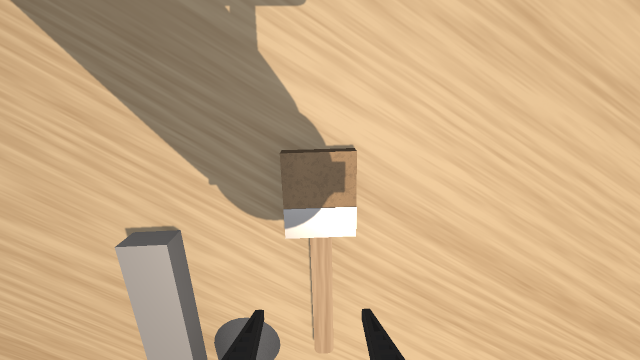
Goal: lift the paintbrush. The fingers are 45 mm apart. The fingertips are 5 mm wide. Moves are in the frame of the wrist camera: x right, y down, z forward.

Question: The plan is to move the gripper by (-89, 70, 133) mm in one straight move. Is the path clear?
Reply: No.

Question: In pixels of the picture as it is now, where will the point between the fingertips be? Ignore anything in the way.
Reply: (220, 322)
